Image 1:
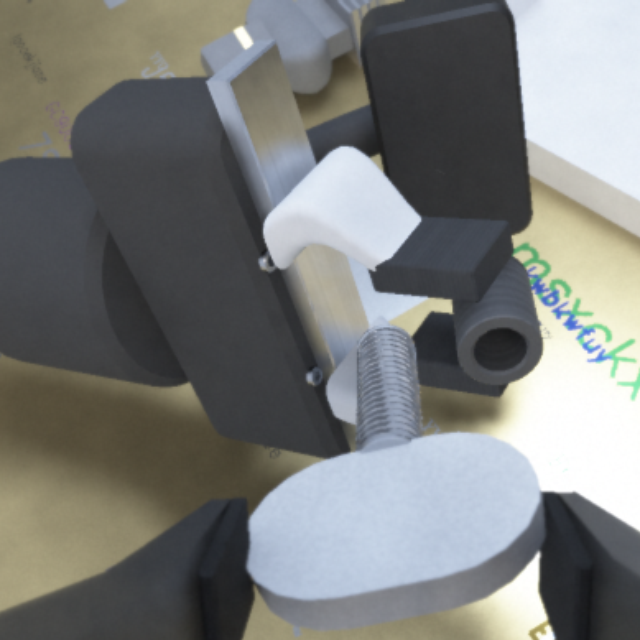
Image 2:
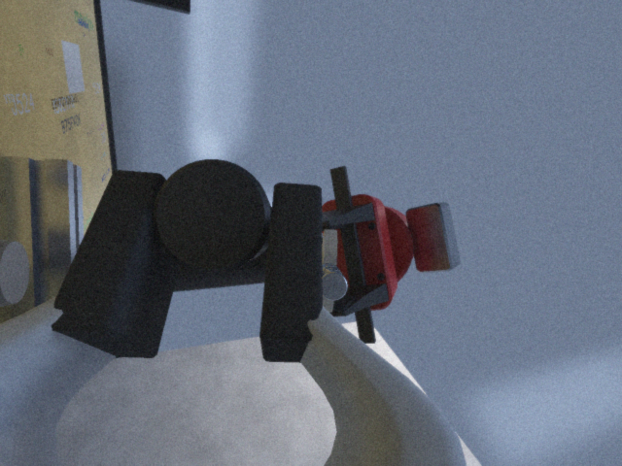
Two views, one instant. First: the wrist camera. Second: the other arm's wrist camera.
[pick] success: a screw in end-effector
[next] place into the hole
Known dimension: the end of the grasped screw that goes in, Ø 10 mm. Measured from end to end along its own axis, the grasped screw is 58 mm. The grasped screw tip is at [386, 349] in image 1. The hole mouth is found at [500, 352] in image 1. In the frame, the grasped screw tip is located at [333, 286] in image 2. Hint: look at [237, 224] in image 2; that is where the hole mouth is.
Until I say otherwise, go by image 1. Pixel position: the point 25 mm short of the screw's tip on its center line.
[389, 438]

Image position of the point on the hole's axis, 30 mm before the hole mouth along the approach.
[516, 449]

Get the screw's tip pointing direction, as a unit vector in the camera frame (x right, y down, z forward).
[-0.03, -0.64, 0.77]

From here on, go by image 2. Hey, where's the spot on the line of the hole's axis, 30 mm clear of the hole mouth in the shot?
[250, 228]

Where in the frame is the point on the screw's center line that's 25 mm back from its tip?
[329, 275]

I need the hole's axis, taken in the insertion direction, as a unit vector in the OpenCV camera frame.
[0.08, -0.02, -1.00]

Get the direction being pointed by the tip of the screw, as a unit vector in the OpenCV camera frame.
[-0.01, 0.00, -1.00]

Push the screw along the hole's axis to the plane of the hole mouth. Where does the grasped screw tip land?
[352, 304]

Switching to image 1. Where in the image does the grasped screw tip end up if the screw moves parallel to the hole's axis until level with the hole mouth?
[384, 253]

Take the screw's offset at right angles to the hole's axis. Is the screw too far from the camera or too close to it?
Too close to the camera, by 26.2 mm.

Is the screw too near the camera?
Yes

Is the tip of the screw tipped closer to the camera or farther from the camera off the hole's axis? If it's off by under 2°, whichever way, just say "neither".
farther

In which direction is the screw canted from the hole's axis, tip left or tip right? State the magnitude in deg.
1.3° left

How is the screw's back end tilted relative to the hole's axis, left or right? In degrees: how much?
1.3° right

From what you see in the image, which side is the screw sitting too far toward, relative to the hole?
The left

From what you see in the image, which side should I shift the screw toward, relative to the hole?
The right
